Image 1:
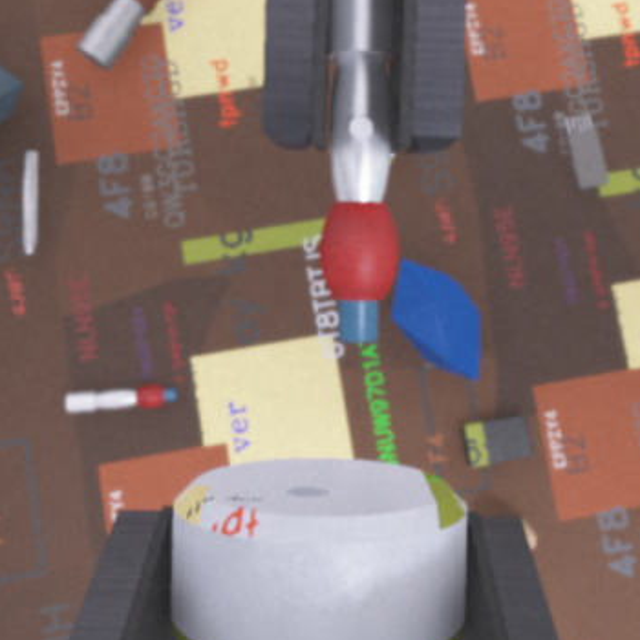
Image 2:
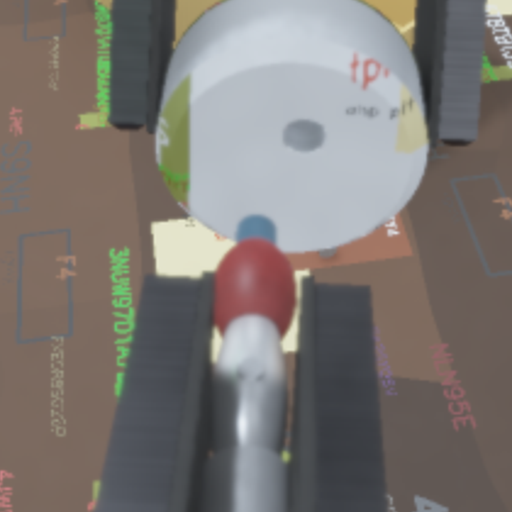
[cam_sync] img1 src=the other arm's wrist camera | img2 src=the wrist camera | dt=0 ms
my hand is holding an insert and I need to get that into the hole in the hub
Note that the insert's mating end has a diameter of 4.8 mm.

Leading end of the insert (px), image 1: (357, 339)
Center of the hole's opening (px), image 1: (308, 490)
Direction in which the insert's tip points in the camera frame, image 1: [-0.01, 1.00, 0.02]
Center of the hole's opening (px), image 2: (304, 136)
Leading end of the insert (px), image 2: (256, 229)
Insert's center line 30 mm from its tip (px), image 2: (247, 441)
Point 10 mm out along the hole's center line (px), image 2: (304, 187)
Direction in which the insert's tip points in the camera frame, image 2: [0.00, -0.45, 0.89]
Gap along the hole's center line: 18.3 mm
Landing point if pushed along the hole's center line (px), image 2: (262, 132)
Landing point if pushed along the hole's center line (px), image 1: (354, 492)

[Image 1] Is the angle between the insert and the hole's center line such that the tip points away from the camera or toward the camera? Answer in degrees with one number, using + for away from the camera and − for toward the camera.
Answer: 3

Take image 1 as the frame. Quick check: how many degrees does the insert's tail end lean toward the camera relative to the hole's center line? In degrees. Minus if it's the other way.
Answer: 3

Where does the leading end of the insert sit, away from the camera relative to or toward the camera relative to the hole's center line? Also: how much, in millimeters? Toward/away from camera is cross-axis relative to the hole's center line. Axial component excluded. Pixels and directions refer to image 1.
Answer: Toward, 0.4 mm

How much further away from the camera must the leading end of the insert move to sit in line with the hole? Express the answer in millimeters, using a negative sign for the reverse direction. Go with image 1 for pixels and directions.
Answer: 0.4

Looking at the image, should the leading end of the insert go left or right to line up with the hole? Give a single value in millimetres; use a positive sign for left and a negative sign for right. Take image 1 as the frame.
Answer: 5.6

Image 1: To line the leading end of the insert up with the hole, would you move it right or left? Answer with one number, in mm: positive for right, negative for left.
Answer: -5.6

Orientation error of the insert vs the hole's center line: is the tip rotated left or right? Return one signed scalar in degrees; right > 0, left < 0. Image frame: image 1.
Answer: 1

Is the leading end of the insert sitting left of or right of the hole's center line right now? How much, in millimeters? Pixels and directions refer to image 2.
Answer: Left, 5.5 mm

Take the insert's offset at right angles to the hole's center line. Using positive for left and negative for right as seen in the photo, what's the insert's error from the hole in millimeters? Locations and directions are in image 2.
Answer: +5.5 mm

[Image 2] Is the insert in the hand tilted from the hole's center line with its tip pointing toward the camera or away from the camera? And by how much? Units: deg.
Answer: Away, 3°

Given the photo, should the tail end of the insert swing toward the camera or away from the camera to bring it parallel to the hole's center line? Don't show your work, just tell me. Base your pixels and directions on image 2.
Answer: Away
